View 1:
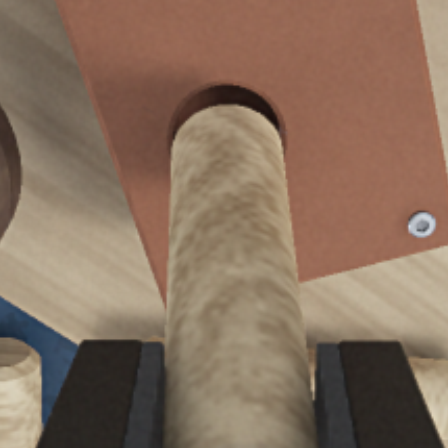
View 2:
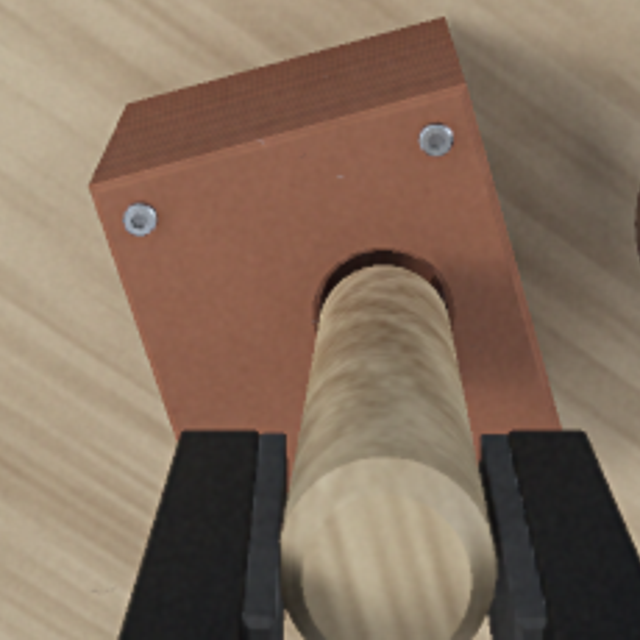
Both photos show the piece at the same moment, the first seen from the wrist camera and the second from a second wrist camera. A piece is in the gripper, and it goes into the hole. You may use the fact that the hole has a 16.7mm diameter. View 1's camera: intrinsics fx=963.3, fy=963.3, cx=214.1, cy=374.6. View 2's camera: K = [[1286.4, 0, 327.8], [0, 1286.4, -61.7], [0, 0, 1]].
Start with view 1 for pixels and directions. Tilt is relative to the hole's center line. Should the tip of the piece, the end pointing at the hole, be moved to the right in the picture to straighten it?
Yes
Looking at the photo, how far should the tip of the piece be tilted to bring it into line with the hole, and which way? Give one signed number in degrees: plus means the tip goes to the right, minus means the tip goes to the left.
2.8°
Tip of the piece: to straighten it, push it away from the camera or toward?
Away
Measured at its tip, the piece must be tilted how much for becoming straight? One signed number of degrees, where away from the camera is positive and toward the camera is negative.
+13.6°
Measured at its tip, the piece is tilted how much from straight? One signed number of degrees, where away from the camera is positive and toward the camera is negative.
-13.6°
